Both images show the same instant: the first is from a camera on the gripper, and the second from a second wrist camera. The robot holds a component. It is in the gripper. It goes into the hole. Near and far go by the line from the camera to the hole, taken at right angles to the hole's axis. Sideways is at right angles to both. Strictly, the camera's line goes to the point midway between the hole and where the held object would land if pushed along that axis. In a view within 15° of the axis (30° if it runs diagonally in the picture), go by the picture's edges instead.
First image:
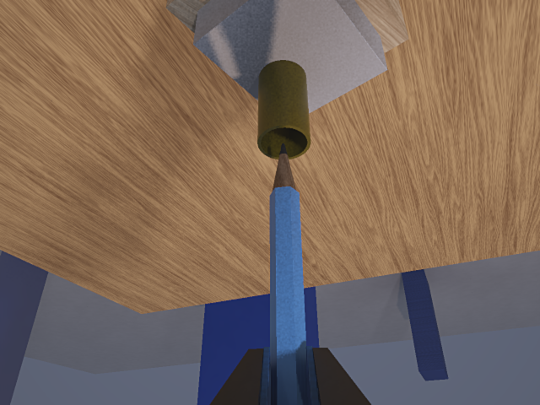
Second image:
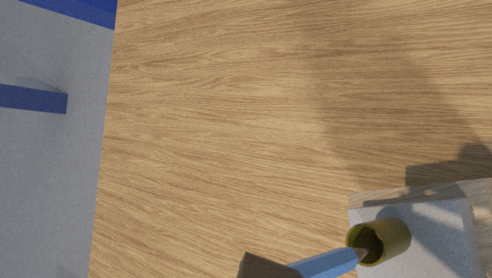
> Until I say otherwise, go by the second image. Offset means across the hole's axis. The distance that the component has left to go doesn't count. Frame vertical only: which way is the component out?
Toward the bottom
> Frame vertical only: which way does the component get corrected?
Toward the top
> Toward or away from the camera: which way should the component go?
Away from the camera
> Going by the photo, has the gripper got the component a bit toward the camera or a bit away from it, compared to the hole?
A bit toward the camera, 2.5 mm.
